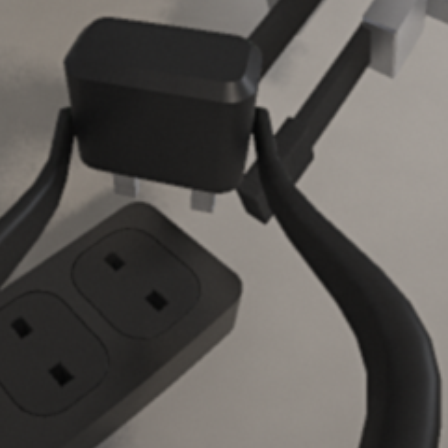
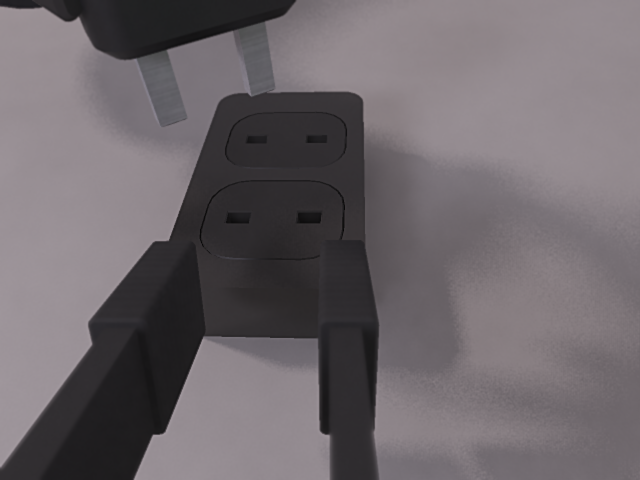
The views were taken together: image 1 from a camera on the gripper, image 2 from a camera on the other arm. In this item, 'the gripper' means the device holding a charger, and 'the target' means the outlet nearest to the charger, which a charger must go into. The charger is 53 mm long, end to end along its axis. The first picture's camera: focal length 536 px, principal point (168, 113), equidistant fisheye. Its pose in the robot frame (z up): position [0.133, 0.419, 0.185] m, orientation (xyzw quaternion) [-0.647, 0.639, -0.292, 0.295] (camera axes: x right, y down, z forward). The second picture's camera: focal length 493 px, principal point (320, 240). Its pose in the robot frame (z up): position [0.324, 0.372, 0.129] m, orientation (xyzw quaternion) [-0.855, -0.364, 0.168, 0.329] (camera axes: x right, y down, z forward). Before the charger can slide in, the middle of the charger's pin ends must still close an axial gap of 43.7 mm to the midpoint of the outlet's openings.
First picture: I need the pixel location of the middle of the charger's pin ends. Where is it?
(164, 199)
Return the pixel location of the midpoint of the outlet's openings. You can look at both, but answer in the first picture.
(134, 280)
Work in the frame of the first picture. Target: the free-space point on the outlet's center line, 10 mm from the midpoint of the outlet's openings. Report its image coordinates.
(133, 264)
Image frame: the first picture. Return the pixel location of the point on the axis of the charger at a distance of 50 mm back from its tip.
(163, 59)
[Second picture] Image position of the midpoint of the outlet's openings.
(273, 216)
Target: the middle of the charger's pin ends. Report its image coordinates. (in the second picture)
(217, 105)
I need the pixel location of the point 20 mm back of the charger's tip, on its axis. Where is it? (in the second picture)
(195, 17)
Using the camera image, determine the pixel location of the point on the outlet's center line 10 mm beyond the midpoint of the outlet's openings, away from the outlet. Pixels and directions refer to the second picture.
(269, 192)
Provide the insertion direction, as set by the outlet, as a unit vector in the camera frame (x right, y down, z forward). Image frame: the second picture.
[0.05, 0.68, 0.73]
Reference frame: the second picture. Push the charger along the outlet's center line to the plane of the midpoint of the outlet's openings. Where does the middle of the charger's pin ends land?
(246, 235)
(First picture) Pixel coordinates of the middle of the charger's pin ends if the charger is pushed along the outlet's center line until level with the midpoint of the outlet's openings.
(165, 279)
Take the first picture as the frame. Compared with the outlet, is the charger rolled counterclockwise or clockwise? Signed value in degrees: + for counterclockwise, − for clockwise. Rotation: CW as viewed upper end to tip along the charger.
32
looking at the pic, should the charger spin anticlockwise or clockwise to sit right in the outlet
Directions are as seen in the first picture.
clockwise
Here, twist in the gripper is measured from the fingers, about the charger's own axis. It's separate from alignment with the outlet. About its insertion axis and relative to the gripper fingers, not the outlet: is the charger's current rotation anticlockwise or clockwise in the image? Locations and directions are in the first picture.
clockwise
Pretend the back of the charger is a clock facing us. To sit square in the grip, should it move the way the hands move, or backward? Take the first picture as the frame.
It should move backward, 14°.
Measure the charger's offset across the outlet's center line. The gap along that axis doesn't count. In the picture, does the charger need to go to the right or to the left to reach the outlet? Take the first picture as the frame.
It needs to go to the left.
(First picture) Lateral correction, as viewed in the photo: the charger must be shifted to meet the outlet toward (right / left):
Left
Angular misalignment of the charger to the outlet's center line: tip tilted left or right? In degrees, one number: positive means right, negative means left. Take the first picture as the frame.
0
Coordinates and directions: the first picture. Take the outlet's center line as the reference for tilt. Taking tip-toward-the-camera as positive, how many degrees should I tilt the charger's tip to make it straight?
3 degrees
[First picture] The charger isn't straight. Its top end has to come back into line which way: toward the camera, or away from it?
away
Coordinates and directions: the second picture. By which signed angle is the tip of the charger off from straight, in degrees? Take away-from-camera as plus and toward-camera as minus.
-3°
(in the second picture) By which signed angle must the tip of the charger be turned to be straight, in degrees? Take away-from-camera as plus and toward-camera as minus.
+3°
